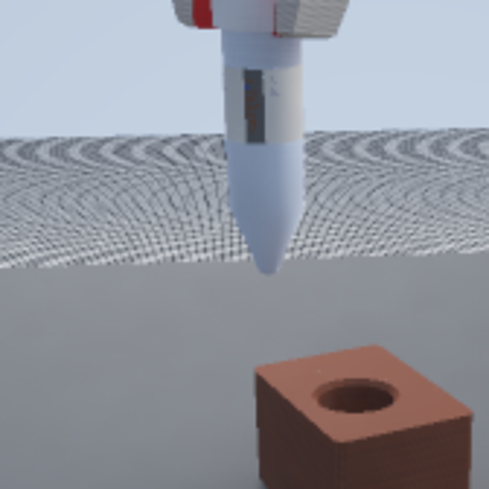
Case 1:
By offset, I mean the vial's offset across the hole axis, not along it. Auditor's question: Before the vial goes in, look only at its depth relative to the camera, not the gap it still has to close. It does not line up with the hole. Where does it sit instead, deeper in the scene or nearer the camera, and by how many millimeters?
Deeper in the scene, 16.9 mm
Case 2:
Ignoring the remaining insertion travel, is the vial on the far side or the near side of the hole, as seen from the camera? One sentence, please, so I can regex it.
It is on the far side.
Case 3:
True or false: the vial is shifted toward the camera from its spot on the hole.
False
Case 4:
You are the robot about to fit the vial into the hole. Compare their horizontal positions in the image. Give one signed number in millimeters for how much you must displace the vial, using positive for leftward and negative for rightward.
-21.8 mm
